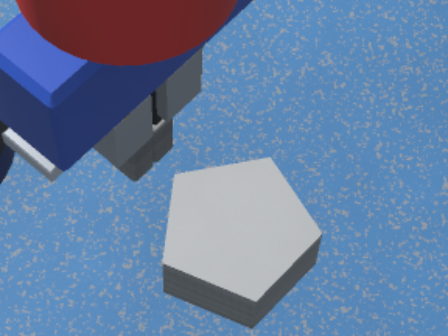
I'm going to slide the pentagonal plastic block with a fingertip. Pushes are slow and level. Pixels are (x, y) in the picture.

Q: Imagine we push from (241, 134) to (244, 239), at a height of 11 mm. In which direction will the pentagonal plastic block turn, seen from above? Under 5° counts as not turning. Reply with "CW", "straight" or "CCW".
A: CW
